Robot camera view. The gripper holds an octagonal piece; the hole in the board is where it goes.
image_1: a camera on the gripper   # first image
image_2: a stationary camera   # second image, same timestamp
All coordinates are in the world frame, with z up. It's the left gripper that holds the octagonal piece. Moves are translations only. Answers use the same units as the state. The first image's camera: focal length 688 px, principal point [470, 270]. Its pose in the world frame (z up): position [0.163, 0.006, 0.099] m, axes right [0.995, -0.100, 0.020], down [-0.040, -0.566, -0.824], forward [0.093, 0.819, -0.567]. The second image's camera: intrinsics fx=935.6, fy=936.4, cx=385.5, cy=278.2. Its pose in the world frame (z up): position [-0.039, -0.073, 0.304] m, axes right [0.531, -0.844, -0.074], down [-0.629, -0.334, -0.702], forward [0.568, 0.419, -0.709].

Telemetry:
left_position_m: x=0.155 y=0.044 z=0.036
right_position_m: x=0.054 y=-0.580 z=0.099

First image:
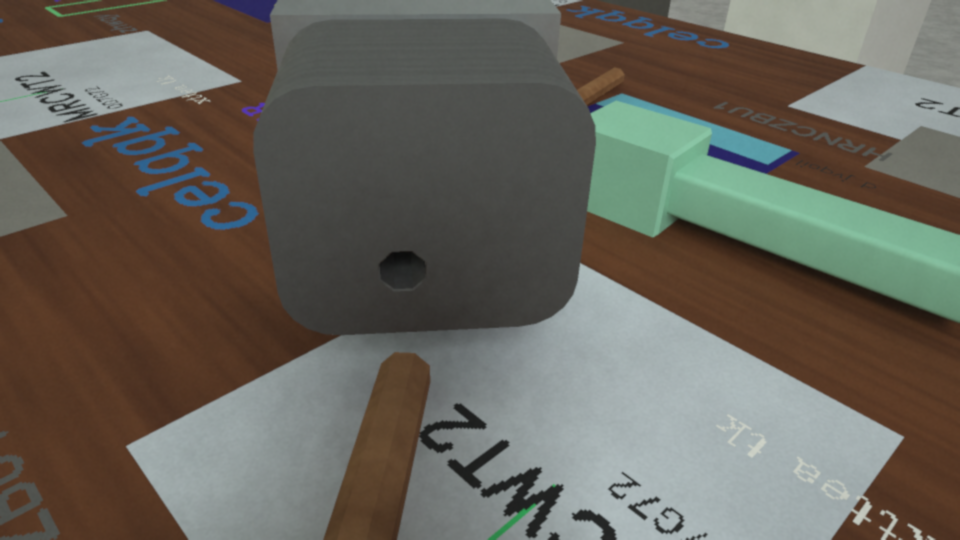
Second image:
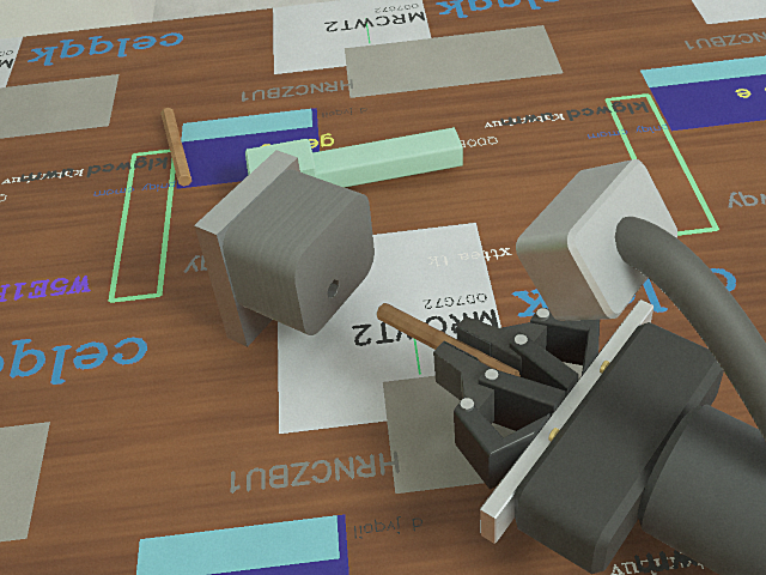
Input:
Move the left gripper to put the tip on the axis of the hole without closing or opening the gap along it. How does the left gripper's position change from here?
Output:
x=0.000 y=0.000 z=0.001
